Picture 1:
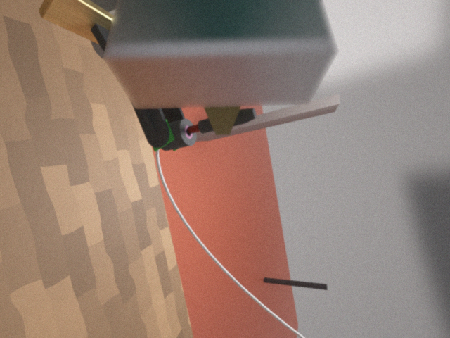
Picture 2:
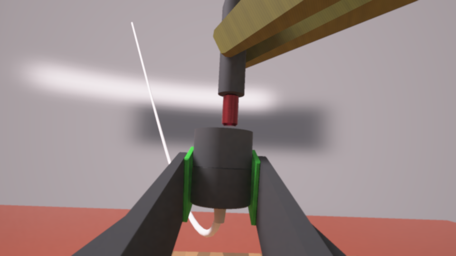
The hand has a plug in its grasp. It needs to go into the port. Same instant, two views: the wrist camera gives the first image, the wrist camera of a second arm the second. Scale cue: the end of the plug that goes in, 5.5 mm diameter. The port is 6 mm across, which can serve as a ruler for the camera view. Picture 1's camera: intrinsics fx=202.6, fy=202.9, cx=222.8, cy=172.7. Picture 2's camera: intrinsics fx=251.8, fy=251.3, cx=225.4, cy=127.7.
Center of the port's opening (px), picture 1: (188, 132)
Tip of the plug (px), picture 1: (188, 130)
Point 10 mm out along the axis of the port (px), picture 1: (200, 129)
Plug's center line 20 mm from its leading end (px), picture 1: (212, 124)
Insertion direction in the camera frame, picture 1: [-0.89, 0.11, 0.45]
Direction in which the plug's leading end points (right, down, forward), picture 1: [-0.89, 0.11, 0.45]
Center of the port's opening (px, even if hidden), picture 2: (223, 131)
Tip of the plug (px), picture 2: (229, 126)
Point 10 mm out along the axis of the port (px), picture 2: (225, 102)
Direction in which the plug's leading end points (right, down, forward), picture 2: [-0.05, 0.99, -0.13]
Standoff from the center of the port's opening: 1.7 mm
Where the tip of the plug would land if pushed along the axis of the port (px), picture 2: (229, 131)
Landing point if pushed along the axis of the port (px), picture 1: (186, 130)
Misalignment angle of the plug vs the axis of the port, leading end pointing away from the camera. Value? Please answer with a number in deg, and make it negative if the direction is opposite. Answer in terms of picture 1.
0
